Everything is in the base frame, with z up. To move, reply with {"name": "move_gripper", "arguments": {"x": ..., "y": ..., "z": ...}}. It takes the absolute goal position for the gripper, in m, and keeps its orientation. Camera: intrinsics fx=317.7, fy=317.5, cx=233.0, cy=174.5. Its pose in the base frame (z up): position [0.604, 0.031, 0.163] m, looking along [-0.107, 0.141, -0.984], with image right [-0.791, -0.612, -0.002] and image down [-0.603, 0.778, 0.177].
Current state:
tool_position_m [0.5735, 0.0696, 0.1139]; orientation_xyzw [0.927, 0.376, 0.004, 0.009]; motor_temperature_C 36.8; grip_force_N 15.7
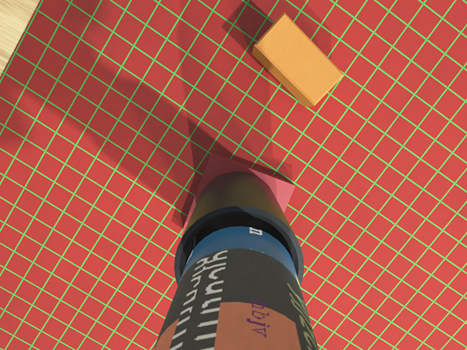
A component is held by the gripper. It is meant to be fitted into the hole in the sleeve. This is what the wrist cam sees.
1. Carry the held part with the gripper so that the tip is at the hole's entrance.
{"name": "move_gripper", "arguments": {"x": 0.5743, "y": 0.0689, "z": 0.1102}}
